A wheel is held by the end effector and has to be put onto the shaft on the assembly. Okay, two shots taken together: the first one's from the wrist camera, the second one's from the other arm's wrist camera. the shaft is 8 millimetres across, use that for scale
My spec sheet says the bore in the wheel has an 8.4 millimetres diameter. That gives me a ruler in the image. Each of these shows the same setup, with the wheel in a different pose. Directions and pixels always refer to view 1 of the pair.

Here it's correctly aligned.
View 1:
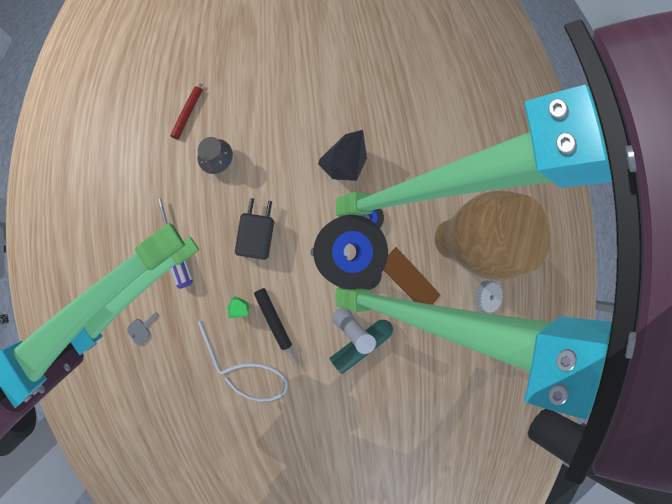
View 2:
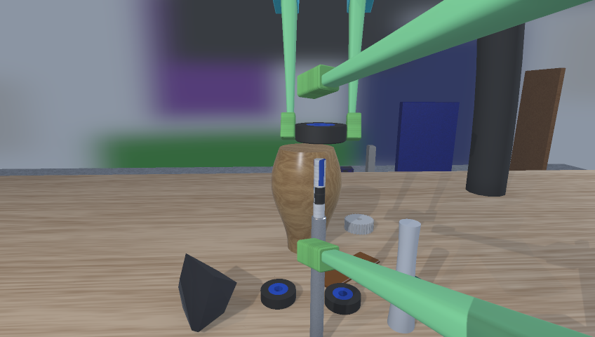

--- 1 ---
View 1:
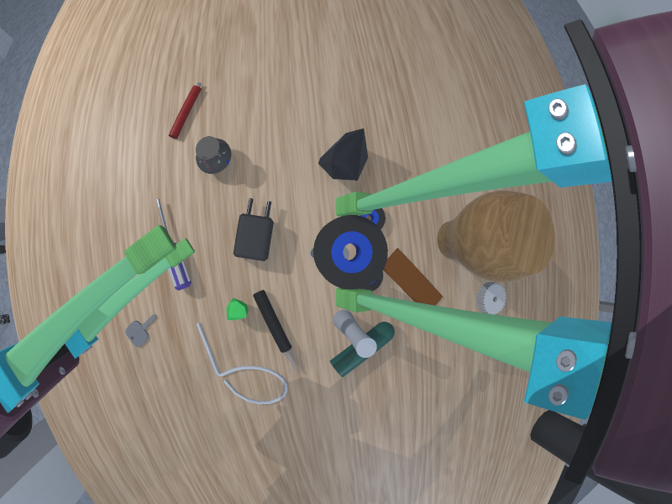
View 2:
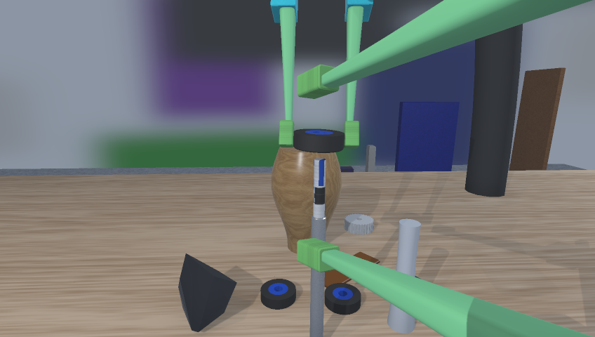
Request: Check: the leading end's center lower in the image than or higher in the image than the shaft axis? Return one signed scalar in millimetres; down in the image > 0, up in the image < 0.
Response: -1.3

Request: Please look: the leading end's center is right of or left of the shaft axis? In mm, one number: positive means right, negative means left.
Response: 1.5

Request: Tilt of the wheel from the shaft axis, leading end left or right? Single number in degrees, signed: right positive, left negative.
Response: 1

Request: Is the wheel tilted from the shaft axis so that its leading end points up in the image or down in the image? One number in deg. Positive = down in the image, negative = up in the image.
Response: -2

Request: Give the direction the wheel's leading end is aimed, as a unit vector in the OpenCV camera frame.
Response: [-0.14, -0.03, 0.99]
